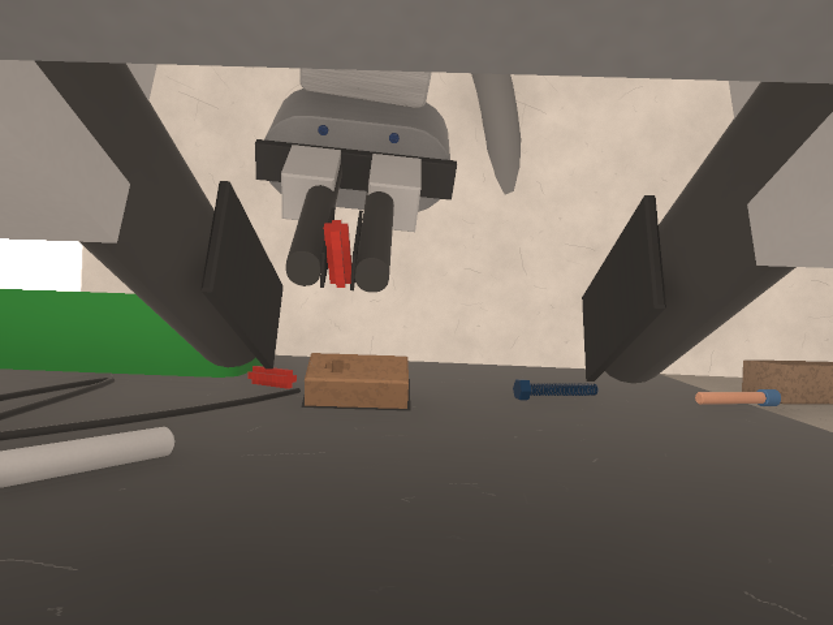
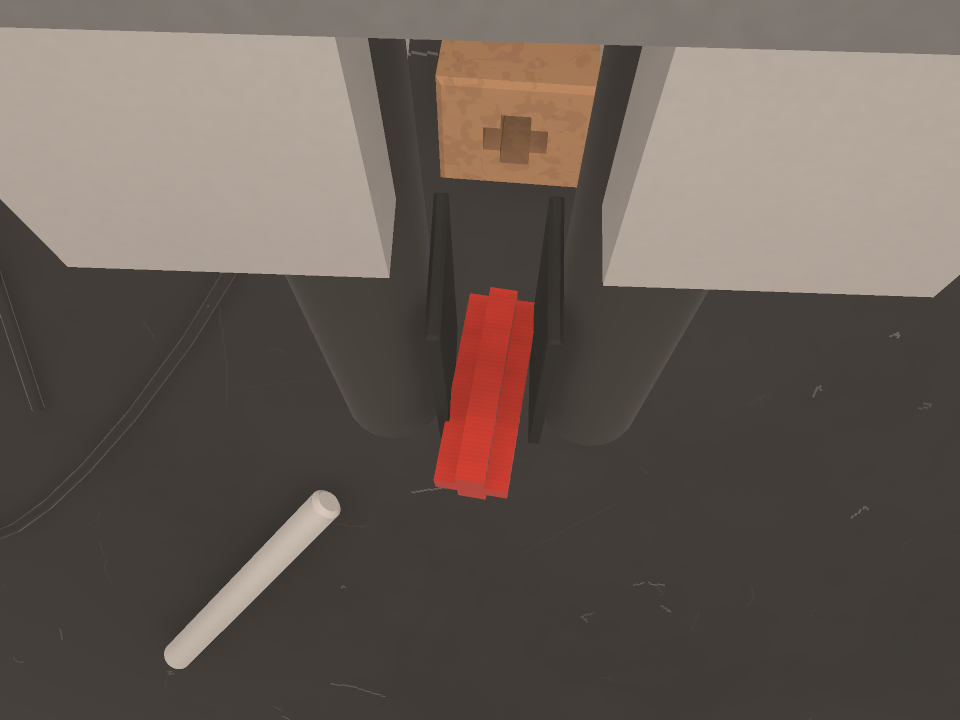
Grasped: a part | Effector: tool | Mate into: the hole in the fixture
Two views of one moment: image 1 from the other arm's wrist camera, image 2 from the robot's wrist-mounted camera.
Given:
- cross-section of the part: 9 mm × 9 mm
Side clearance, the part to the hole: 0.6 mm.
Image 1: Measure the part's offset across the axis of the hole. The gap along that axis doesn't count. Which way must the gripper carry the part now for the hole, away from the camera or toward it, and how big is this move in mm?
Toward the camera, 6 mm.
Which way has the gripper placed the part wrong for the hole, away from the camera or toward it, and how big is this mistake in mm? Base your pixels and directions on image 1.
Away from the camera, 6 mm.
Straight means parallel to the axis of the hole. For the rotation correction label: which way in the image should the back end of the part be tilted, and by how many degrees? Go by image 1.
Right, 5°
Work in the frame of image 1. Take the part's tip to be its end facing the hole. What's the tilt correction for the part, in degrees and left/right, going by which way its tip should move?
5° left
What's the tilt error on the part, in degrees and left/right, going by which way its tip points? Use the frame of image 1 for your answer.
5° right
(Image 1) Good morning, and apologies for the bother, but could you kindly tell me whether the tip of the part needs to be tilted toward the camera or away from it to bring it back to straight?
Toward
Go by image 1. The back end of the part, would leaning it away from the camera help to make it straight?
Yes
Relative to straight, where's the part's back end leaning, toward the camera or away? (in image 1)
It's leaning toward the camera.
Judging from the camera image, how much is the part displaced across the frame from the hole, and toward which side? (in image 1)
2 mm toward the right
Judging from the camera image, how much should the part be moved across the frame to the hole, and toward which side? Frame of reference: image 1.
2 mm toward the left
